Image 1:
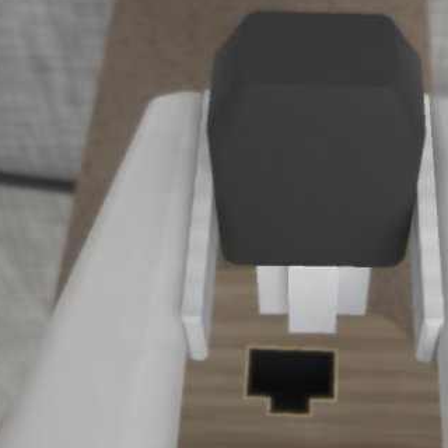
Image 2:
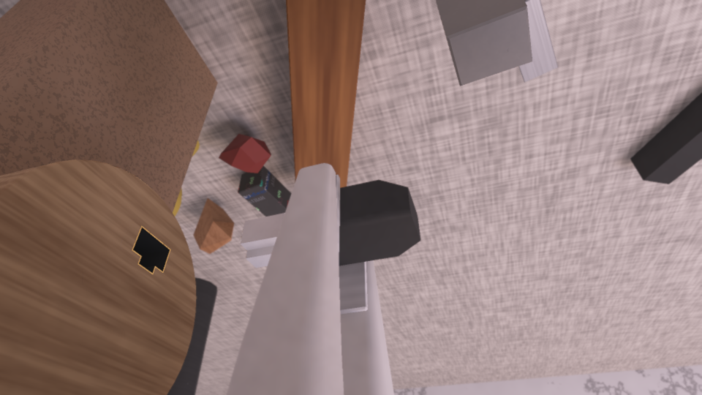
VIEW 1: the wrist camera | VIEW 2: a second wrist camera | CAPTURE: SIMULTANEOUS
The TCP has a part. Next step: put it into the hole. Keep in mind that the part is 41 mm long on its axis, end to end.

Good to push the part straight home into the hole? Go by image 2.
No. Move the part 3 mm toward the top of the picture. Then push it straight in.
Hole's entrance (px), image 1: (291, 373)
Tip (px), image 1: (313, 288)
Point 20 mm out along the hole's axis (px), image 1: (296, 307)
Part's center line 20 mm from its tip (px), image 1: (315, 192)
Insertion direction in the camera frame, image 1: [-0.07, 0.62, 0.78]
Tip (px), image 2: (253, 244)
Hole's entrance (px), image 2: (152, 249)
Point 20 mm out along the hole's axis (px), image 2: (217, 238)
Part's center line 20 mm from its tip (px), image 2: (326, 230)
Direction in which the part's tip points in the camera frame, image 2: [-0.95, 0.19, 0.24]
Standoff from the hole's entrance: 30 mm
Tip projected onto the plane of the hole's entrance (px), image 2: (153, 260)
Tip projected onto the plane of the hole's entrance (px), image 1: (303, 390)
